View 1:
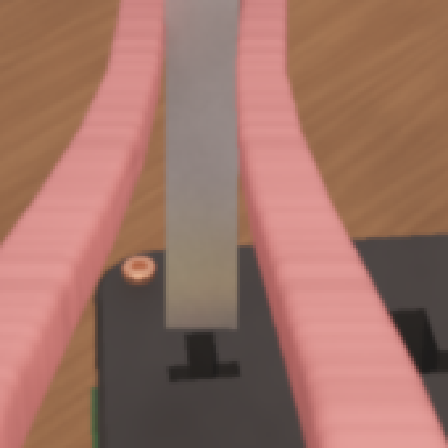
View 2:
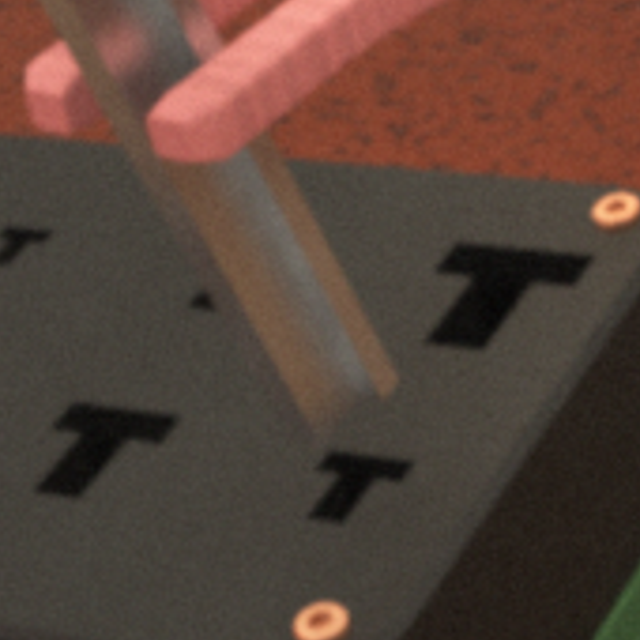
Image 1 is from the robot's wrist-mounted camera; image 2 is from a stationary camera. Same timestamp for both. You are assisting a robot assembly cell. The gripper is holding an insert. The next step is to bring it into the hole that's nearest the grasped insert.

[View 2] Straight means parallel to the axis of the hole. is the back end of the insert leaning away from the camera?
no
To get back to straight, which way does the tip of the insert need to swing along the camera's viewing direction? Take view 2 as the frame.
Toward the camera
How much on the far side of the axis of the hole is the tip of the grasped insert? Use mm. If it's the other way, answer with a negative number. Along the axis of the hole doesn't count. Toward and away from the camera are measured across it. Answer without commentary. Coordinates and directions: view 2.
+1
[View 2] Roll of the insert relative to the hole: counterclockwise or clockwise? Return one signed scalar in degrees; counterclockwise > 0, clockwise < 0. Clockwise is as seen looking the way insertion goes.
-7
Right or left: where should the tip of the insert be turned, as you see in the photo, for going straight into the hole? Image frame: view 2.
left
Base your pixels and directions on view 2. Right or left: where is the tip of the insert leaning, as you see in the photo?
right
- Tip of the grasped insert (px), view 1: (203, 311)
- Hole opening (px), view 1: (202, 355)
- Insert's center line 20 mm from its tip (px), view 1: (203, 139)
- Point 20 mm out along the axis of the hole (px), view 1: (203, 205)
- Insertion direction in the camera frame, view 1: [-0.03, 0.93, 0.36]
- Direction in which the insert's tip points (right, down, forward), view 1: [-0.01, 0.98, 0.17]
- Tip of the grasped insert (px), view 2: (333, 406)
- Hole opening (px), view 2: (349, 487)
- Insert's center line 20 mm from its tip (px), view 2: (233, 226)
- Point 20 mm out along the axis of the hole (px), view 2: (277, 280)
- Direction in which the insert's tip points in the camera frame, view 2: [0.31, 0.63, 0.71]
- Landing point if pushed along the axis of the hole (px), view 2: (357, 477)
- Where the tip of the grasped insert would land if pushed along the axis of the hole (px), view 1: (202, 363)
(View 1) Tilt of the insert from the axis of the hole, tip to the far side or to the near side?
Near side
